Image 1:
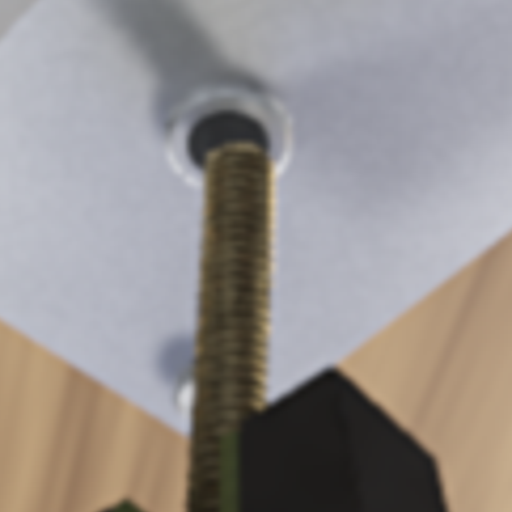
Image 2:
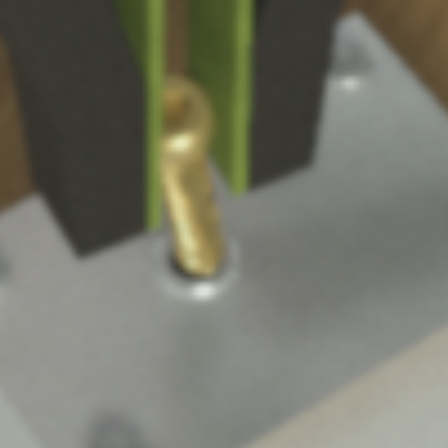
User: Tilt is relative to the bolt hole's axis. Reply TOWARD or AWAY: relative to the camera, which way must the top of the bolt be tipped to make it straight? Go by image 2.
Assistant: AWAY

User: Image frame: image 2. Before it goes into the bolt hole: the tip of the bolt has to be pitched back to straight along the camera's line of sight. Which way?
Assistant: Toward the lens

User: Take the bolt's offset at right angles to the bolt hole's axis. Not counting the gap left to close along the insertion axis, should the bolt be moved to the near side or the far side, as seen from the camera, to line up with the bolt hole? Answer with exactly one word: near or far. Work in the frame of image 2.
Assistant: far

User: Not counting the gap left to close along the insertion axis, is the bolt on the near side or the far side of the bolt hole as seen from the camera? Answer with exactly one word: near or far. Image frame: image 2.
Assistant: near

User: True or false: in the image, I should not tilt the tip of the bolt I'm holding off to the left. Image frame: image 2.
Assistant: False

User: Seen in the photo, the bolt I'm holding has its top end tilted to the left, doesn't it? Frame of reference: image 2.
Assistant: Yes

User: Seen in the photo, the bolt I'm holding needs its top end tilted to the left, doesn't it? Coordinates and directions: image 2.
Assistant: No

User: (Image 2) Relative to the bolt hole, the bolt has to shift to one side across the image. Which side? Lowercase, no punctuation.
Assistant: left
